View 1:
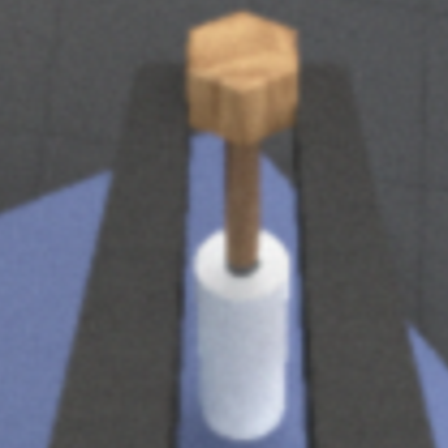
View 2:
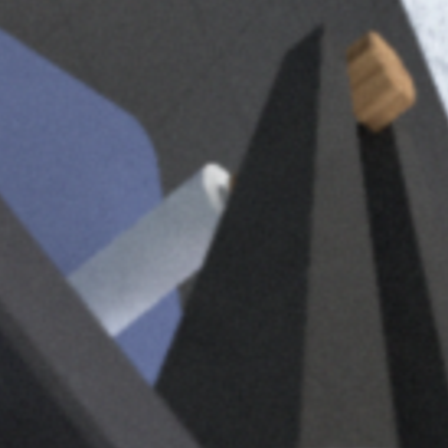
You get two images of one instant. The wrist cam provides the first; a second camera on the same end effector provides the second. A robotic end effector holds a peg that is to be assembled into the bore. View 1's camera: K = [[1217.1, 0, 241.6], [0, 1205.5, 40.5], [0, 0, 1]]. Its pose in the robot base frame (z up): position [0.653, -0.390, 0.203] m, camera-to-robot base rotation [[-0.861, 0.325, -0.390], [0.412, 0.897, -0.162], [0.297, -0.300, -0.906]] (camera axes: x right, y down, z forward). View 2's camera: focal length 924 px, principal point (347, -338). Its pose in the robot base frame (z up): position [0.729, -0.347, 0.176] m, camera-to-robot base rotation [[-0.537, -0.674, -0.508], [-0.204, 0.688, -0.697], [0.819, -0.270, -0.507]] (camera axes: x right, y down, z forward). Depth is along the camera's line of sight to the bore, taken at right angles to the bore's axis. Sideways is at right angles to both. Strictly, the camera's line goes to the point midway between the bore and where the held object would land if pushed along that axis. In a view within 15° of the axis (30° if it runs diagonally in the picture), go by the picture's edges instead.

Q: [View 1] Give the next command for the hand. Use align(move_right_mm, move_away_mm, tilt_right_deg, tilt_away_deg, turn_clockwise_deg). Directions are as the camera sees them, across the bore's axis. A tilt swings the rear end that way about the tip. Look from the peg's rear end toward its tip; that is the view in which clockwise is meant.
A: align(0.0, 0.1, 0, 0, 0)
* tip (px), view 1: (242, 253)
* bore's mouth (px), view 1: (242, 263)
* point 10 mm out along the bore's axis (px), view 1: (242, 209)
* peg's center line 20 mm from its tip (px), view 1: (242, 138)
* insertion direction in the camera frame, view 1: [0.00, 0.77, 0.64]
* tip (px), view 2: (235, 190)
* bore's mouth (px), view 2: (226, 197)
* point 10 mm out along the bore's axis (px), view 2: (273, 159)
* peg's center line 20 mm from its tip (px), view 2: (329, 115)
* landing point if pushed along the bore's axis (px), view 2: (225, 198)
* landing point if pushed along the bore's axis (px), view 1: (242, 264)
